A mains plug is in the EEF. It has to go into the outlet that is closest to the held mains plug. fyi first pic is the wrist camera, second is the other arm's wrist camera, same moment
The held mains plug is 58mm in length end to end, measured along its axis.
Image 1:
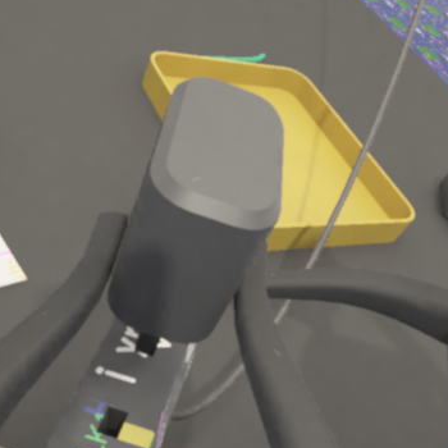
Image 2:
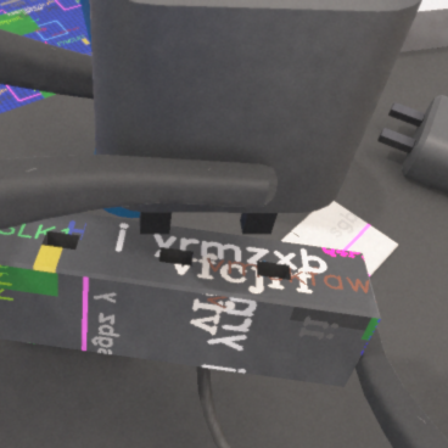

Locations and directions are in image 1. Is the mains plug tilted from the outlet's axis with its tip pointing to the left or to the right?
Left

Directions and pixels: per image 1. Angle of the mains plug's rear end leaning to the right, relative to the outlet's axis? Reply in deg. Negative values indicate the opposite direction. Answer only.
11

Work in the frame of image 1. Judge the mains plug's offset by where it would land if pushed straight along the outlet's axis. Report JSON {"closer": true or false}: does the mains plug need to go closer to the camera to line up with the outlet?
{"closer": false}

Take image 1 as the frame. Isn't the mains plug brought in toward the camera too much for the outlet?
Yes

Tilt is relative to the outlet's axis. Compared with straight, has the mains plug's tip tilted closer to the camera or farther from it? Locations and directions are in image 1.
Farther from the camera.

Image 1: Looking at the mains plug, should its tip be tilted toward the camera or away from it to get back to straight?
toward

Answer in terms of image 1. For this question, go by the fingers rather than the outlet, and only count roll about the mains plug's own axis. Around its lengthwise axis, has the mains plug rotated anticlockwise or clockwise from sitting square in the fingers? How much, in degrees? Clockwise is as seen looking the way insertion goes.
0°

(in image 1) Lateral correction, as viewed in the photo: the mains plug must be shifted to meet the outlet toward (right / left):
Right

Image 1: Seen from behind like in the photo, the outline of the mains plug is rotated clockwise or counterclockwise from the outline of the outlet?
counterclockwise

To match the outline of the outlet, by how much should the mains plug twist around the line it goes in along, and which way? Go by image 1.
Clockwise, 9°.

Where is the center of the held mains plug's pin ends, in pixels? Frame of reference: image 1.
(151, 309)

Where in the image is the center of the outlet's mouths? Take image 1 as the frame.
(160, 315)

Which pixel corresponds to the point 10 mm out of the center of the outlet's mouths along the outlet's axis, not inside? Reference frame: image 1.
(164, 290)

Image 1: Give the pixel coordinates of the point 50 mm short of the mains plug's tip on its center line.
(214, 167)

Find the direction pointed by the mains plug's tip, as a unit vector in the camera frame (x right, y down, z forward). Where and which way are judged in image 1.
[-0.31, 0.64, 0.70]

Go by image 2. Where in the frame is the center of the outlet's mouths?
(225, 263)

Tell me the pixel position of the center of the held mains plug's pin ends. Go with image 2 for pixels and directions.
(204, 228)

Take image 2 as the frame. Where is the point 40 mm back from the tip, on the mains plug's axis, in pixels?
(235, 61)

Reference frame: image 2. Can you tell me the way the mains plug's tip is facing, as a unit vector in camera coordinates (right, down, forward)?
[-0.06, 0.58, 0.81]

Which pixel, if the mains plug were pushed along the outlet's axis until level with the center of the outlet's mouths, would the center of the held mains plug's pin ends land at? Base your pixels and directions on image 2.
(199, 255)

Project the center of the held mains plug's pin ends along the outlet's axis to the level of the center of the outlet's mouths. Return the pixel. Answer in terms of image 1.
(149, 328)

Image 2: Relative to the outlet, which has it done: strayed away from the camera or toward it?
away

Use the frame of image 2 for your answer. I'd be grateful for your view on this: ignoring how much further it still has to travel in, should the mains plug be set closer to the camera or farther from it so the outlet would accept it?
closer
